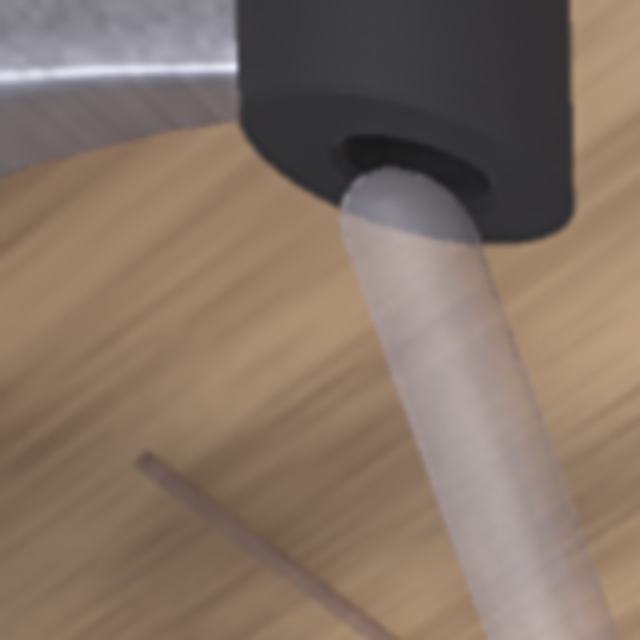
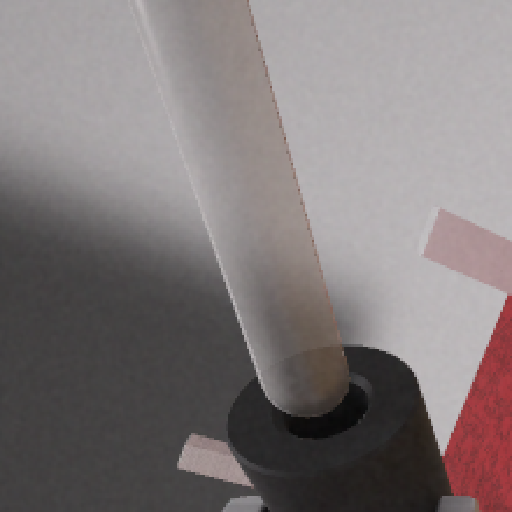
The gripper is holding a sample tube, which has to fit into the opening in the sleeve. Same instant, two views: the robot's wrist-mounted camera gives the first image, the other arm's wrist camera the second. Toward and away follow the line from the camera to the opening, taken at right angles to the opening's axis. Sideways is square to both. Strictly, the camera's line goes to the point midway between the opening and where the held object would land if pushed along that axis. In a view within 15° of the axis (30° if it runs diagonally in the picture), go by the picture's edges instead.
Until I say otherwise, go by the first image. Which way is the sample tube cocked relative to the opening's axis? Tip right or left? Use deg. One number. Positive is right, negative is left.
-15.8

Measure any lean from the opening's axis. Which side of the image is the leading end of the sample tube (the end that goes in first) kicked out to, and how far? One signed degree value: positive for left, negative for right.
15.8°
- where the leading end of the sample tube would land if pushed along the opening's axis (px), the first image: (392, 174)
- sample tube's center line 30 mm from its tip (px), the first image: (539, 594)
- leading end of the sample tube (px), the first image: (392, 180)
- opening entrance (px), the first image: (418, 178)
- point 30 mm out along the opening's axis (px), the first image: (431, 607)
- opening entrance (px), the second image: (323, 403)

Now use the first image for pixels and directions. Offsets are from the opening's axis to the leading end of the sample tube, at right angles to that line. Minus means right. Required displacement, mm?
-1.6 mm

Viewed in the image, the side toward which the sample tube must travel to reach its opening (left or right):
Right
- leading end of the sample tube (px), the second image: (316, 411)
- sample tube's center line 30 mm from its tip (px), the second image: (216, 86)
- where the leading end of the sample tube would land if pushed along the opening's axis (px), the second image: (318, 414)

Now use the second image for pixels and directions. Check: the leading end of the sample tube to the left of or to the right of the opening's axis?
left

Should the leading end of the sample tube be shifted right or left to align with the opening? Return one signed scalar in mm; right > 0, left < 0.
0.9
